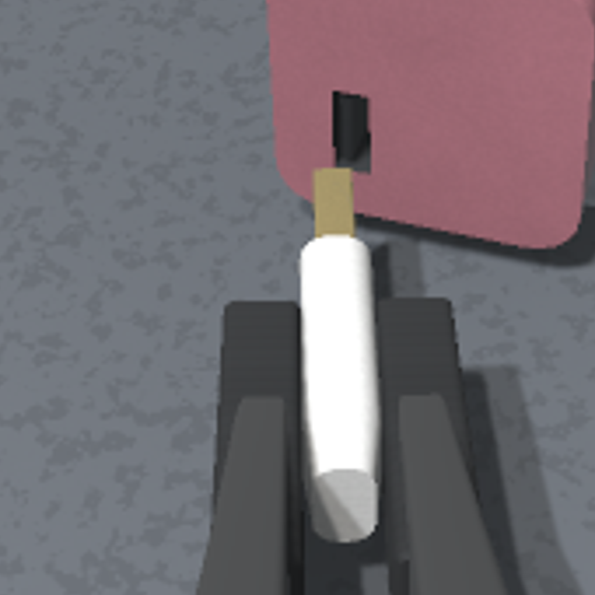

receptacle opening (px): (351, 133)
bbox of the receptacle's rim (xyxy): [331, 90, 370, 174]
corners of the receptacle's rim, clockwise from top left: (331, 90), (369, 97), (370, 174), (333, 167)
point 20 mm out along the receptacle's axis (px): (299, 244)
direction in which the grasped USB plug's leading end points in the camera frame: [0.00, -0.56, 0.83]
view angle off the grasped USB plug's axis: 42.7°
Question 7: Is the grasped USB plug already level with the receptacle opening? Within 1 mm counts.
no
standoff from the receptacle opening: 8.6 mm
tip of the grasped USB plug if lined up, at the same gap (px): (330, 178)
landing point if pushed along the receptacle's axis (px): (353, 159)
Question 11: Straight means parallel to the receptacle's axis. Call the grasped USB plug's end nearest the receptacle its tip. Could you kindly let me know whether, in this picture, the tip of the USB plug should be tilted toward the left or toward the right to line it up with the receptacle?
The tip should be tilted toward the right.
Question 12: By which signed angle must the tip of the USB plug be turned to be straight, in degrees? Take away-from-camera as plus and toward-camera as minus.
-6.5°
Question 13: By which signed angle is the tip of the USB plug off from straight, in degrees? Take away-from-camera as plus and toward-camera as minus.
+6.5°
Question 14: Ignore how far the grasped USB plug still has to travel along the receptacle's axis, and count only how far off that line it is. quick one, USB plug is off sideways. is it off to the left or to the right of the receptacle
to the right
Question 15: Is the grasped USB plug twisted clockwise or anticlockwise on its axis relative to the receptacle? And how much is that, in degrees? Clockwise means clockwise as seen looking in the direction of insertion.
clockwise, 0.8°
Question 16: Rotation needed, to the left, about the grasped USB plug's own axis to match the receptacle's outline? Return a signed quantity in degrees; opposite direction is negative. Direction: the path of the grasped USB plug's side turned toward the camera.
0.8
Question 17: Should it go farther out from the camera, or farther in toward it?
Farther in toward the camera, 3.9 mm.
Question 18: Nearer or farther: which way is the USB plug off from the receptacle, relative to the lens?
Farther
